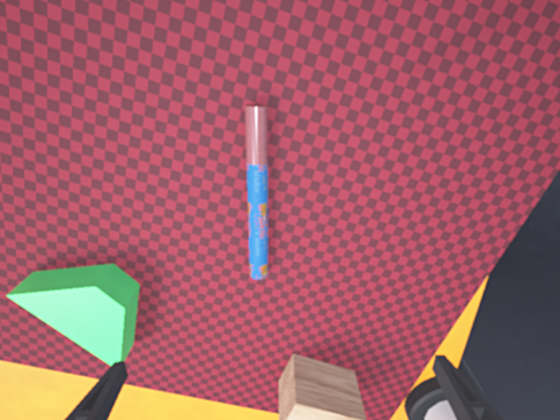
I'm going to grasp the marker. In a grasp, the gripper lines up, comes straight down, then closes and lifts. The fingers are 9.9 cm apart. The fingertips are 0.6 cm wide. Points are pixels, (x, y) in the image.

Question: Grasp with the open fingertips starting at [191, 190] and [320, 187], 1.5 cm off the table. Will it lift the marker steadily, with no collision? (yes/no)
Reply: no
